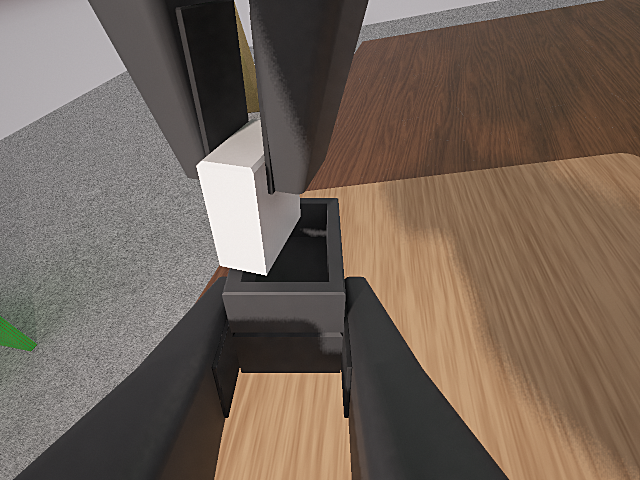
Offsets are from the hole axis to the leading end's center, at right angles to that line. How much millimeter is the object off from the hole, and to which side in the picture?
6 mm to the left

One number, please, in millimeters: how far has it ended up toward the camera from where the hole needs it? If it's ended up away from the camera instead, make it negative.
+1 mm

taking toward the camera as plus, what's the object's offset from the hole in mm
+1 mm

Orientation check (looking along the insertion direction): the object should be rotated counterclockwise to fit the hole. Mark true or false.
True

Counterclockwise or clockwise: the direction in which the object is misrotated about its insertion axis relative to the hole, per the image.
clockwise
